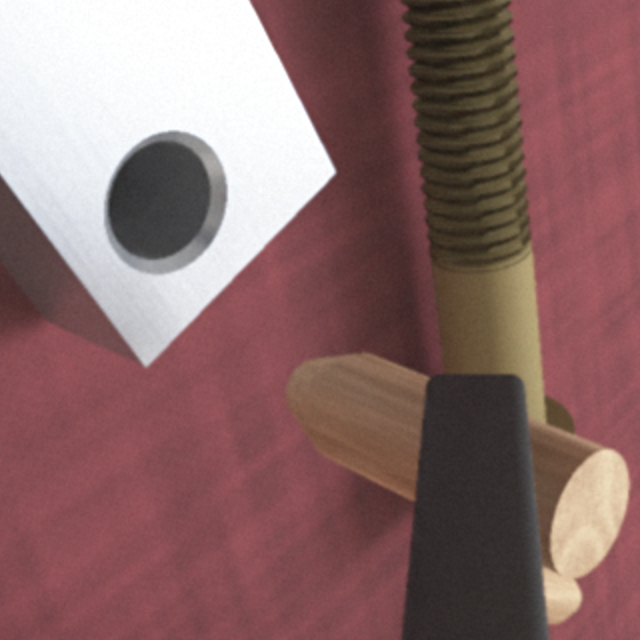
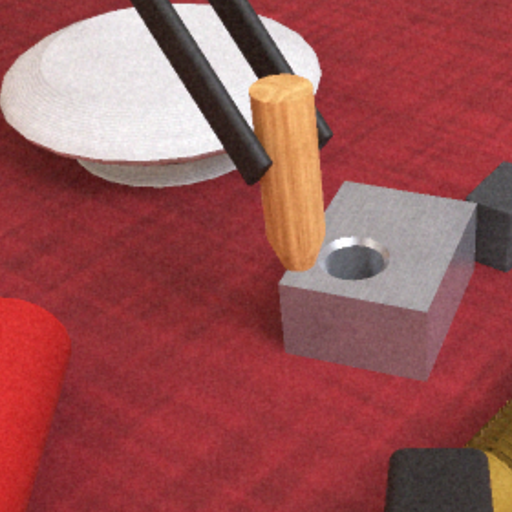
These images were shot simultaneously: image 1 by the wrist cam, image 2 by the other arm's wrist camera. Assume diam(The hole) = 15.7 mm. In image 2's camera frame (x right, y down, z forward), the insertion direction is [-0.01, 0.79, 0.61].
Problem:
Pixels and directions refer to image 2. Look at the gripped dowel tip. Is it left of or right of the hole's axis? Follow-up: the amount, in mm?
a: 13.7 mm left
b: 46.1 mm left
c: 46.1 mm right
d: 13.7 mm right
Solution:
a
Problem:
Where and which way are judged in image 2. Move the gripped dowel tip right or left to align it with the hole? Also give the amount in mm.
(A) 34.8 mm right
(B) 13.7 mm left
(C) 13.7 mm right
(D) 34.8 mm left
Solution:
C
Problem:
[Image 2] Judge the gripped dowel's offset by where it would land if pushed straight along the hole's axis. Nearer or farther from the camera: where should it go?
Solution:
farther
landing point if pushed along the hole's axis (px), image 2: (303, 313)
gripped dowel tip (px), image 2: (299, 262)
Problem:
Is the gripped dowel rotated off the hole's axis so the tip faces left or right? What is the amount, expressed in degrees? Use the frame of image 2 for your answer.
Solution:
right, 1 degree
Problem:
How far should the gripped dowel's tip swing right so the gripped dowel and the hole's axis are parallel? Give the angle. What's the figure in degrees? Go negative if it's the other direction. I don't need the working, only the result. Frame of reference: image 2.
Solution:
-1
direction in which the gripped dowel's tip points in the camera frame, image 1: [-0.75, -0.17, 0.64]
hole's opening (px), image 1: (168, 202)
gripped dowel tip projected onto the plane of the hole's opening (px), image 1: (231, 355)
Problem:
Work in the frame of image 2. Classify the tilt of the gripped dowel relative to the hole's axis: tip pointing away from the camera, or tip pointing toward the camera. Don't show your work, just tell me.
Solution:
toward
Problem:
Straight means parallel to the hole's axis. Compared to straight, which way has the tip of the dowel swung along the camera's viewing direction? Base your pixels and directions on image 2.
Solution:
Toward the camera
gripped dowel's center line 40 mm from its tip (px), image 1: (549, 495)
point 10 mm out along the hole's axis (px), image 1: (217, 217)
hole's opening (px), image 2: (354, 258)
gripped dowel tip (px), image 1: (308, 387)
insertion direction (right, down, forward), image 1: [-0.77, -0.17, 0.61]
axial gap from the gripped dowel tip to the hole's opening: 15.9 mm
